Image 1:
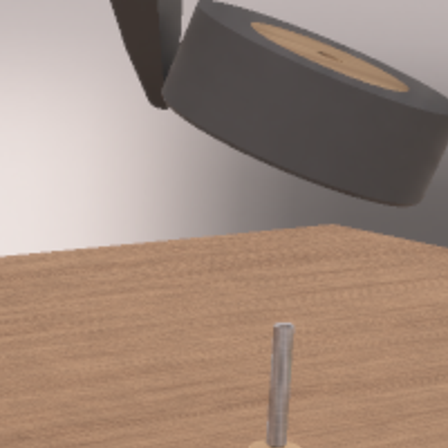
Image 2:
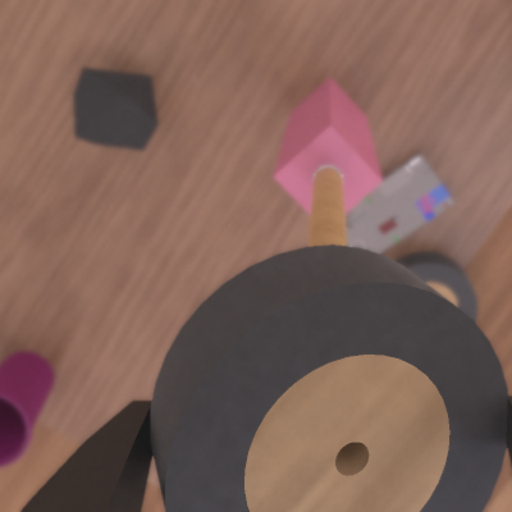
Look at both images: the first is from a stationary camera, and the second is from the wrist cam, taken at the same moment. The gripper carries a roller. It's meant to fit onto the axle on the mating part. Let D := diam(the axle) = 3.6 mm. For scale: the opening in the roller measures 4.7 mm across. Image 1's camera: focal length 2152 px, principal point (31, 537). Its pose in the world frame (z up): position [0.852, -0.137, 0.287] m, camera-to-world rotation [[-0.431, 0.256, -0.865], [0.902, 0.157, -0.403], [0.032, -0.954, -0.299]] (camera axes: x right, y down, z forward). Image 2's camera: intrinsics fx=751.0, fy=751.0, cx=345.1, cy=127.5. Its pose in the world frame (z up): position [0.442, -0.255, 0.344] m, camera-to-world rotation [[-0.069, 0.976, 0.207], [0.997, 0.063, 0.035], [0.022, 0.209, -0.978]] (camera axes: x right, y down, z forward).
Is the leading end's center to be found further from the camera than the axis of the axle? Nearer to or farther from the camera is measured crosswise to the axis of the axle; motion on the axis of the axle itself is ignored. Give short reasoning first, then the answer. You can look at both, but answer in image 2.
Image 2: leading end at (312, 396), axle at (327, 332)
Image 1: leading end at (290, 148), axle at (284, 323)
Let g be the gap along the axis, d the offset away from image 2's camera, and s the offset to the right in image 2
s ≈ -2.3 mm
In image 2 it looks 9.2 mm out along the axis: 0.46 g + 0.89 d + 0.02 s = 9.2
In image 1 it looks 29.2 mm out along the axis: 0.98 g - 0.19 d - 0.05 s = 29.2
Solving: g = 28.8 mm, d = -4.5 mm
Answer: No

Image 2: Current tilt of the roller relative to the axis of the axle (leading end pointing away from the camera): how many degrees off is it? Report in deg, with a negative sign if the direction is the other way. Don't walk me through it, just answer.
+3
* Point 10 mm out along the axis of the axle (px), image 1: (288, 265)
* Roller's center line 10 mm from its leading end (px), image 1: (314, 92)
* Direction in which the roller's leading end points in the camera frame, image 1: [-0.36, 0.86, 0.36]
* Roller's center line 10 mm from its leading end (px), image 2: (335, 432)
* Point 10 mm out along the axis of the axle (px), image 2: (327, 360)
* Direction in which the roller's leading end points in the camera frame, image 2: [-0.36, -0.16, 0.92]
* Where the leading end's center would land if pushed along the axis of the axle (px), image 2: (315, 310)
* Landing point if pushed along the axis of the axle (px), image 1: (278, 317)

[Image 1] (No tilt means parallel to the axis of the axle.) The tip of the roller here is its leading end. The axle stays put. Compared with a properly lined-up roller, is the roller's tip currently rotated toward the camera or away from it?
The tip is rotated 3° away from the camera.

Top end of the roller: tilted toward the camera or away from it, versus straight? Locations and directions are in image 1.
Toward
